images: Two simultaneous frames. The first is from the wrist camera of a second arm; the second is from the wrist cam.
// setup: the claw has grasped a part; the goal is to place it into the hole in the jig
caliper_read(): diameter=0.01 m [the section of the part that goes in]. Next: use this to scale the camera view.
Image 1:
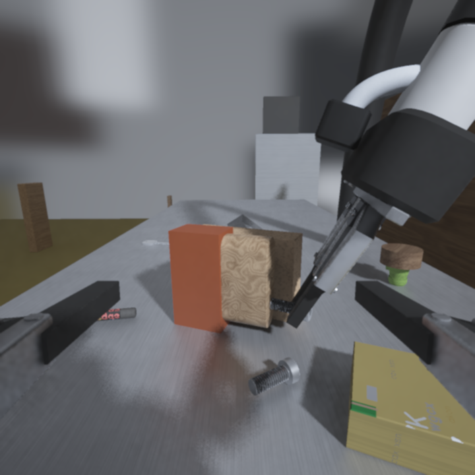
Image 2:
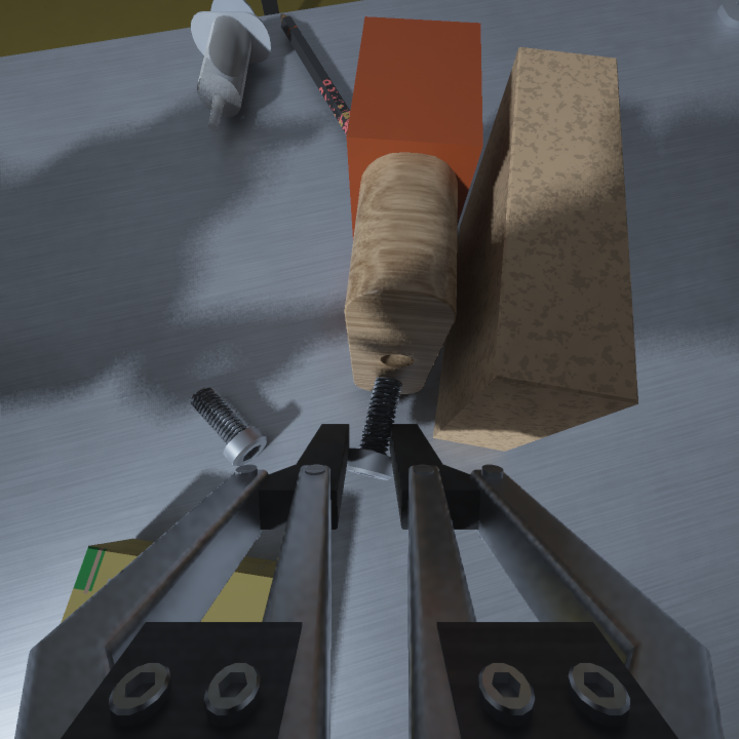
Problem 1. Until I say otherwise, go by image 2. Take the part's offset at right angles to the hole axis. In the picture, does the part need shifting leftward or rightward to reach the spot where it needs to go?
It needs shifting rightward.
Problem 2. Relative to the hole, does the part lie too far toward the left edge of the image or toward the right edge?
It lies too far toward the left edge.
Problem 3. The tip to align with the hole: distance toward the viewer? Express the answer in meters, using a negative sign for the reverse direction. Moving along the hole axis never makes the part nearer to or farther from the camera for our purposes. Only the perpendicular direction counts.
0.0169
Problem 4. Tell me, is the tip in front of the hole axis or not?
No
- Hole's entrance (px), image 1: [271, 283]
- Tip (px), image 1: [271, 303]
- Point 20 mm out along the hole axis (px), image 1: [295, 286]
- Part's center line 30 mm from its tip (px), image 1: [307, 311]
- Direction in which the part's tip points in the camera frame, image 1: [-0.88, -0.11, 0.46]
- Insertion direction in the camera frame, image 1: [-0.94, -0.08, 0.34]
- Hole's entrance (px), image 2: [397, 360]
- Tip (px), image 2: [389, 381]
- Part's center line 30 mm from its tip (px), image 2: [369, 467]
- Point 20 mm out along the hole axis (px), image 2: [392, 425]
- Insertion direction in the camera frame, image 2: [0.09, -0.94, 0.33]
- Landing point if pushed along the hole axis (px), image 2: [389, 377]
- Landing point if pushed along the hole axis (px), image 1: [270, 303]
